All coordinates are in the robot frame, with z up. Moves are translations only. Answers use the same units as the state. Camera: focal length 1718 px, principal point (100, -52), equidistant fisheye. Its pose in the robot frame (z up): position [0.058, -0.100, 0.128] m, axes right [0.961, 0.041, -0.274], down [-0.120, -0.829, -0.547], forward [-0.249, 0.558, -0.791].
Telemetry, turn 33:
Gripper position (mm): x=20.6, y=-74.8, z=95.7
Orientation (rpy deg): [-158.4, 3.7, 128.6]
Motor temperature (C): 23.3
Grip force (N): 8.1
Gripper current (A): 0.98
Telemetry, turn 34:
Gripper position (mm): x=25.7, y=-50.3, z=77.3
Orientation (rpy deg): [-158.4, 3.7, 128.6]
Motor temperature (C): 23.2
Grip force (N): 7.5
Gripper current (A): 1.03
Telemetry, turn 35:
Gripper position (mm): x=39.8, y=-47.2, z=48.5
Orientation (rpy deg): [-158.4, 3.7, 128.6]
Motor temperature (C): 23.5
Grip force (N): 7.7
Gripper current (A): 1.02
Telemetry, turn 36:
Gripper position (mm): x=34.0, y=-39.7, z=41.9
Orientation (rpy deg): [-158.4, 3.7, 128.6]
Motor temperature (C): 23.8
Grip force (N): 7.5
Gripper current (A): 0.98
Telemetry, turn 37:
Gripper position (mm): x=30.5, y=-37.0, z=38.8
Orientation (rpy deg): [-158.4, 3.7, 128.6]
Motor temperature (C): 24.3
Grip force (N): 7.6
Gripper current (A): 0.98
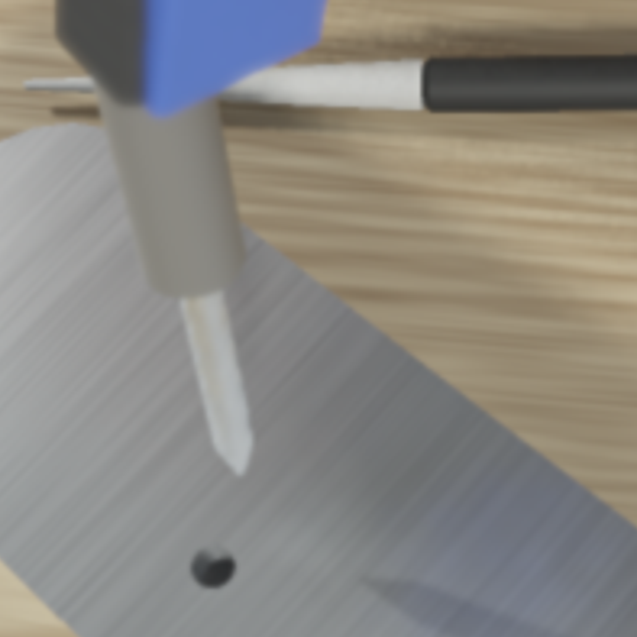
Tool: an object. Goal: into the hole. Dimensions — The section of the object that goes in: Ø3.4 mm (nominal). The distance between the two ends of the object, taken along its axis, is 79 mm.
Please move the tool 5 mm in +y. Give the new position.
x=30.5, y=-32.0, z=38.8
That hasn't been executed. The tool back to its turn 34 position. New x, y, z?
x=25.7, y=-50.3, z=77.3
